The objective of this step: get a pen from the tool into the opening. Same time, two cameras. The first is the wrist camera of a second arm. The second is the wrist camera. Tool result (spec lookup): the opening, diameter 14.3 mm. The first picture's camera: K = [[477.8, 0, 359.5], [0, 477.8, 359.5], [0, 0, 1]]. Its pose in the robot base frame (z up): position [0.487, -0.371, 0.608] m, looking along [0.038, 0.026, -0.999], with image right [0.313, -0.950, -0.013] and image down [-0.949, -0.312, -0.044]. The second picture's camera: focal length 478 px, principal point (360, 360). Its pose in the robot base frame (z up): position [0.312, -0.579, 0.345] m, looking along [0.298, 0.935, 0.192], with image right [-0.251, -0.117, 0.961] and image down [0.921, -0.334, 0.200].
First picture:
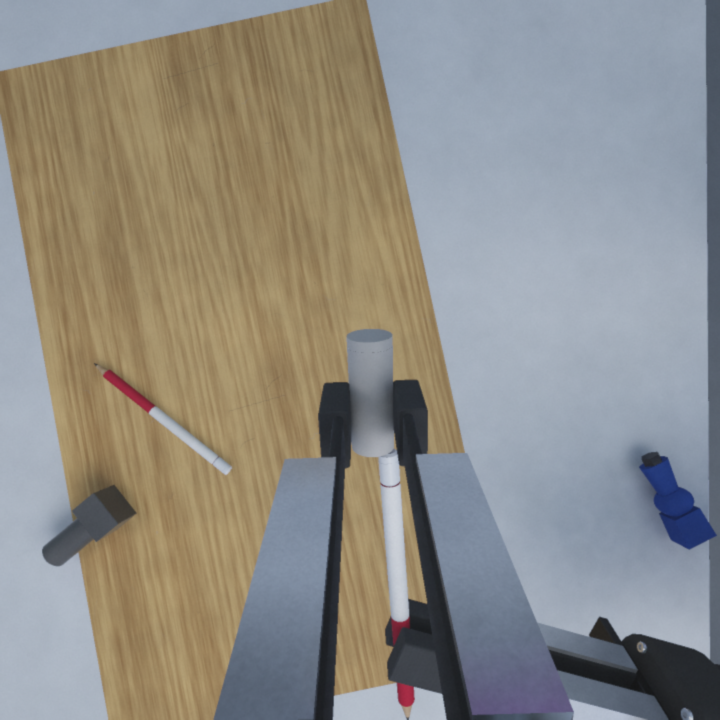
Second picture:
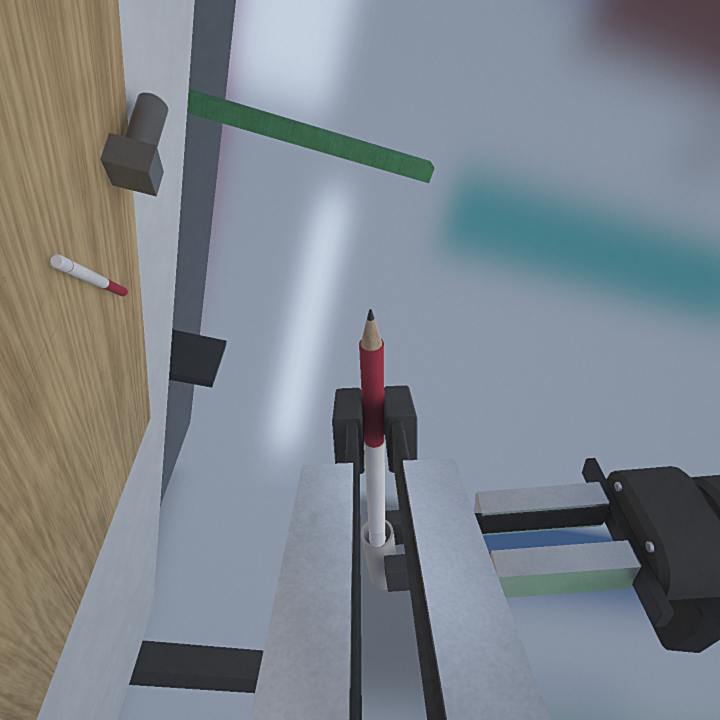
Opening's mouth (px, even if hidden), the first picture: (372, 445)
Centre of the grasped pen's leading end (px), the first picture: (387, 450)
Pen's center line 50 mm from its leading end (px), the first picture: (395, 557)
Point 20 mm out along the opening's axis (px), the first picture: (374, 488)
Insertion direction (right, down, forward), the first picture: [-0.04, -0.94, -0.34]
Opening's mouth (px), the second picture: (377, 532)
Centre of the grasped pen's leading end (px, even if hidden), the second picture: (377, 540)
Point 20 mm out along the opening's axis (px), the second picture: (373, 510)
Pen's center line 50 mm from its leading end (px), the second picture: (375, 483)
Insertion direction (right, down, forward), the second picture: [0.12, 0.77, 0.63]
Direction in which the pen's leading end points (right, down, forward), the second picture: [0.04, 0.74, 0.67]
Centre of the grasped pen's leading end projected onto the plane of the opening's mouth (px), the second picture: (377, 543)
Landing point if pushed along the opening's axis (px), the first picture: (387, 445)

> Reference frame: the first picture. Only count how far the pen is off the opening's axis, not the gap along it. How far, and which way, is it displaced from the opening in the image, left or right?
5.8 mm right

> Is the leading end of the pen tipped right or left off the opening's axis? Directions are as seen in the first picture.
Left

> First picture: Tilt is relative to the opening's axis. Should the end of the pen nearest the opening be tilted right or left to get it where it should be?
right

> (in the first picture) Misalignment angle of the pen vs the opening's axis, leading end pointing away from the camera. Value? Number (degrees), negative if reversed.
4

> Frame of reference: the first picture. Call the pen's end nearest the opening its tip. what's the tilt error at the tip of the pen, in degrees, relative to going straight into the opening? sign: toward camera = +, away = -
-4°

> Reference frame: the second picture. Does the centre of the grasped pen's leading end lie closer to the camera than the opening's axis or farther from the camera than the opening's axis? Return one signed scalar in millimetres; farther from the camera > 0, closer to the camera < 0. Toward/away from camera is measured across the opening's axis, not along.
-5.8

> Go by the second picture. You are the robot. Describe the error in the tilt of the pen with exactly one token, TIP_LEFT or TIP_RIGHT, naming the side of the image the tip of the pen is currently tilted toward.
TIP_LEFT

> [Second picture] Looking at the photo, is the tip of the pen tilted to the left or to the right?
To the left.
